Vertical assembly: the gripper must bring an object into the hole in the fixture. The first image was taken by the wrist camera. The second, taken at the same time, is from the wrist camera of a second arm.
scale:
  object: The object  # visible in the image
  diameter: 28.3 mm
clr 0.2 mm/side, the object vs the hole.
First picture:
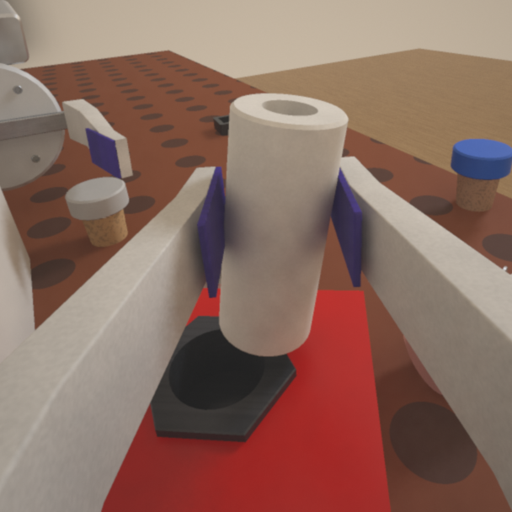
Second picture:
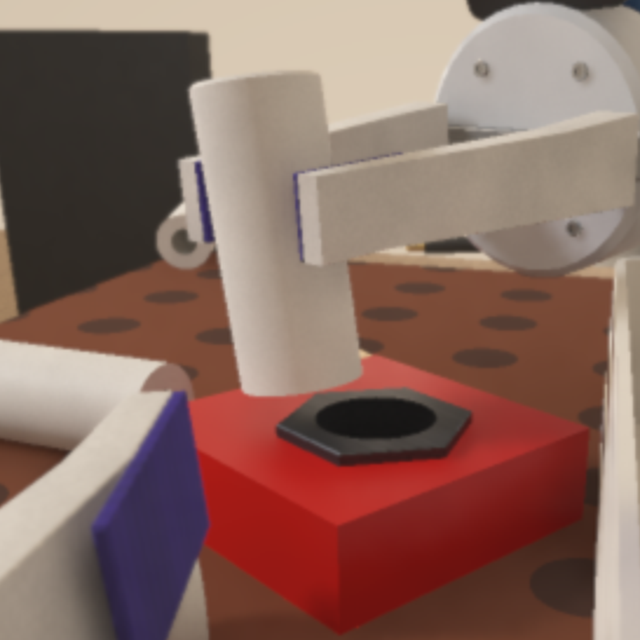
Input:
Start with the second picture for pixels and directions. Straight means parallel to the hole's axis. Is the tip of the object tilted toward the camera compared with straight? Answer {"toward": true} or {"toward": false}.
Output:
{"toward": true}
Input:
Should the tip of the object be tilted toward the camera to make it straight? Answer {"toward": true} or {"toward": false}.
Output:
{"toward": false}
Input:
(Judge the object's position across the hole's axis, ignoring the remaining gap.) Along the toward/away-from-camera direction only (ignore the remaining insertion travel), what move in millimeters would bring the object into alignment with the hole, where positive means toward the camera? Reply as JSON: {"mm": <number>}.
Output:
{"mm": 4.0}
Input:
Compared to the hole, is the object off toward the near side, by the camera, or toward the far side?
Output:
Toward the far side, 4.0 mm.
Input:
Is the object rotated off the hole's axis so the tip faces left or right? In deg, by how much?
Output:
Right, 7.0°
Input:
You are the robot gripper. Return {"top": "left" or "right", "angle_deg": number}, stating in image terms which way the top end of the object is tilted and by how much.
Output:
{"top": "left", "angle_deg": 7.0}
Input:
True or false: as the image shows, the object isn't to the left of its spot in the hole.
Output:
False
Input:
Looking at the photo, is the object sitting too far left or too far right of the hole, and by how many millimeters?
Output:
Too far left, 17.0 mm
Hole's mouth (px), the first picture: (217, 365)
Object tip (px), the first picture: (265, 319)
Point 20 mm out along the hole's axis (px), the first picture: (208, 314)
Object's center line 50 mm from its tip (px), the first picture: (282, 171)
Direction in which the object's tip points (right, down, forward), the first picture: [-0.10, 0.89, 0.44]
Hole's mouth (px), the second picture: (376, 417)
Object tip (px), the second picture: (302, 380)
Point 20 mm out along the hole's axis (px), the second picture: (375, 334)
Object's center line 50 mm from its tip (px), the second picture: (267, 160)
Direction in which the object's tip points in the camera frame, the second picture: [0.12, 0.95, 0.27]
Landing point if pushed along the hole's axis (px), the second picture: (303, 412)
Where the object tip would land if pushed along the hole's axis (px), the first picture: (267, 338)
